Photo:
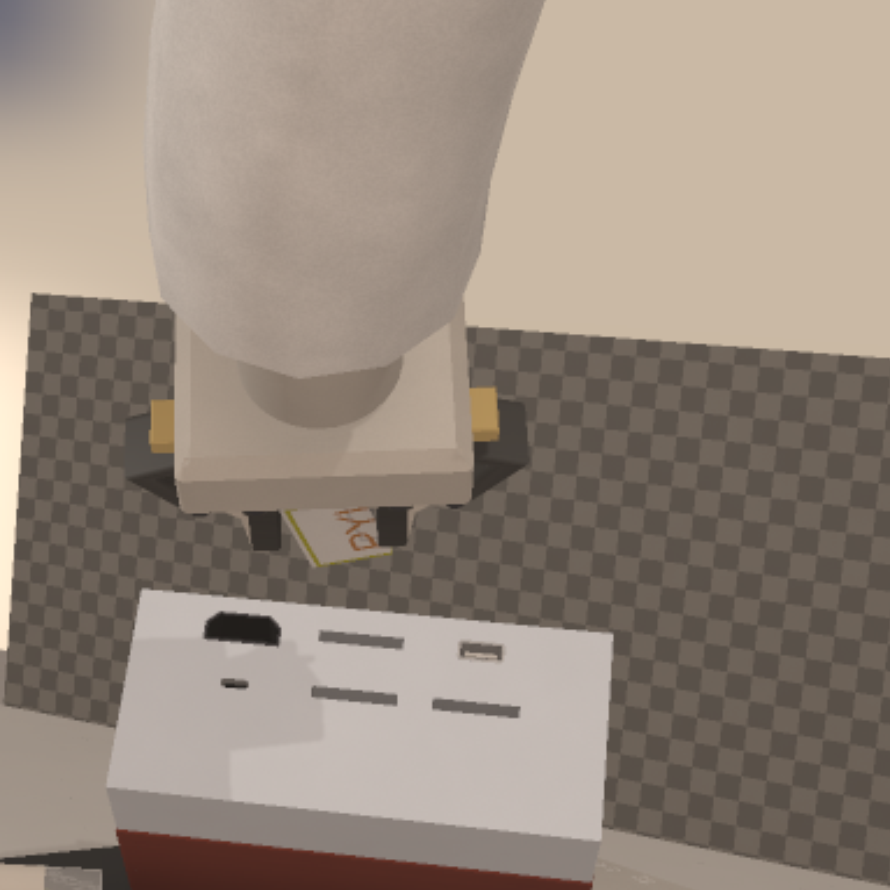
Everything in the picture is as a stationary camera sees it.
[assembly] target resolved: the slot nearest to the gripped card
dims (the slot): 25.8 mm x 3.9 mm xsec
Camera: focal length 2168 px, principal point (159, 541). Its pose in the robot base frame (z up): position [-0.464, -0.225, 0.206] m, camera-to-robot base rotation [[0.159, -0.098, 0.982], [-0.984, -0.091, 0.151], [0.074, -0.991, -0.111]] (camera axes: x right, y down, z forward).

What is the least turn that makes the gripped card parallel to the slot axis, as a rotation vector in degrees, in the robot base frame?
[9, 0, 13]
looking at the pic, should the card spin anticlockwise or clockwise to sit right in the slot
clockwise
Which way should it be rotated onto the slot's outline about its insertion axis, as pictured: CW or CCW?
CW
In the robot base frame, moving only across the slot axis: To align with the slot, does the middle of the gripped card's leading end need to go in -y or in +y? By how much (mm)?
-y, 2.6 mm
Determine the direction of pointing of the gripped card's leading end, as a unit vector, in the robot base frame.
[0.78, -0.28, -0.57]
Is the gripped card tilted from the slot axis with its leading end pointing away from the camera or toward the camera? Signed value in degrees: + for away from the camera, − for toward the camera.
-2
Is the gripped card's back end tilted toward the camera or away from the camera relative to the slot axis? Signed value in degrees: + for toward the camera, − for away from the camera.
-2
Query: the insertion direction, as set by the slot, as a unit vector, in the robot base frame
[0.81, 0.00, -0.58]
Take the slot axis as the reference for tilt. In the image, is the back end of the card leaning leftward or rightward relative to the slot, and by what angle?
Leftward, 16°
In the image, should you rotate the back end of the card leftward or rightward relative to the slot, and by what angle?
Rightward, 16°
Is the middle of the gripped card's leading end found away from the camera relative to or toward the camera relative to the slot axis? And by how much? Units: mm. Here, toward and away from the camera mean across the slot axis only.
away, 4.8 mm
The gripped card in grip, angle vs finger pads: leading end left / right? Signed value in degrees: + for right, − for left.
15
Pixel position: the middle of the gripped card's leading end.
(352, 558)
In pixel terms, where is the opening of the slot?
(361, 639)
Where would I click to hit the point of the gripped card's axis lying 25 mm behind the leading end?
(327, 513)
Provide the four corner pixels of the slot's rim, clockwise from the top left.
(319, 630), (404, 638), (403, 649), (318, 641)
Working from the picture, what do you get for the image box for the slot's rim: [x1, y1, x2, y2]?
[318, 630, 404, 649]
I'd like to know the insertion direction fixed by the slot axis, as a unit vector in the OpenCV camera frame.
[0.09, 0.50, 0.86]
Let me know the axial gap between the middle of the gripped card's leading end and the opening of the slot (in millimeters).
42.0 mm
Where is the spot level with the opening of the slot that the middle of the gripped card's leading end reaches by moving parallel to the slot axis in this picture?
(354, 625)
